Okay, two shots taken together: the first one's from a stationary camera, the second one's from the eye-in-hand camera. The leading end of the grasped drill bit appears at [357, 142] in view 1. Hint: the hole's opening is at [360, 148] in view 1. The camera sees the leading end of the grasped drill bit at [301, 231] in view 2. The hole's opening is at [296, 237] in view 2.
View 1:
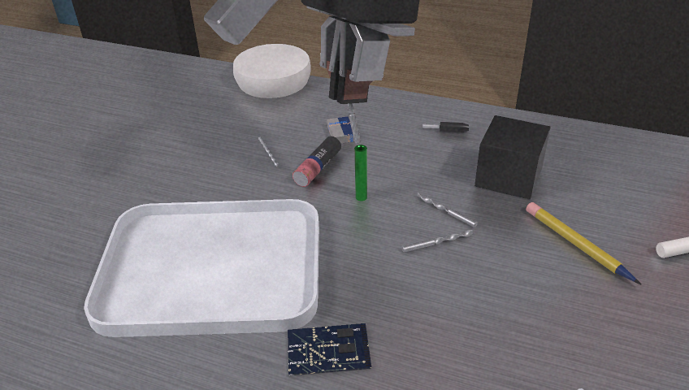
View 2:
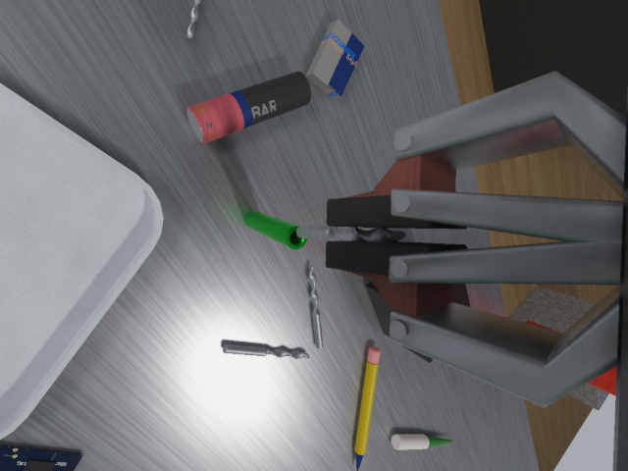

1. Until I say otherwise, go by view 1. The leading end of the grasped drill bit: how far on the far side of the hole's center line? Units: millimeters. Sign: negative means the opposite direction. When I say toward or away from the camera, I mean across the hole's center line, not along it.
2.7
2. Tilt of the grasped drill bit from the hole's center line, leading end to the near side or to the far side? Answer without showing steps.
near side
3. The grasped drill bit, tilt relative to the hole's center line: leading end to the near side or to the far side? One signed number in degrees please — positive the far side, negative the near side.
-5
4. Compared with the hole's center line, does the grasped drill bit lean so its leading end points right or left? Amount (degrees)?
right, 10 degrees
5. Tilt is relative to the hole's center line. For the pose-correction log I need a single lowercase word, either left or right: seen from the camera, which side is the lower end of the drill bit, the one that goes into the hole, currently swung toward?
right
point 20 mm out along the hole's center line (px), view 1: [360, 129]
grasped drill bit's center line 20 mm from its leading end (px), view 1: [353, 122]
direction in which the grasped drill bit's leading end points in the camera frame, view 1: [0.20, 0.81, 0.55]
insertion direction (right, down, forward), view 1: [0.03, 0.77, 0.63]
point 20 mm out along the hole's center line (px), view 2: [320, 247]
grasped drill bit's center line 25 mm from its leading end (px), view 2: [328, 233]
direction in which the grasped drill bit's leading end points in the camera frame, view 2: [-0.44, -0.03, 0.90]
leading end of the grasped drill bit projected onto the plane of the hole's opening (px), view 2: [297, 230]
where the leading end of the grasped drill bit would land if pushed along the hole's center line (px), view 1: [358, 146]
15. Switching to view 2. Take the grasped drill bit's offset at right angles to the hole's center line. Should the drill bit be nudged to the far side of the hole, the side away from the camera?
Yes
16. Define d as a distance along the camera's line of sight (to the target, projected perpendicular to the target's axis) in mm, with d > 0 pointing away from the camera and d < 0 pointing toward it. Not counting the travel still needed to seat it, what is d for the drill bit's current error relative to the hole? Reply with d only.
-1.5
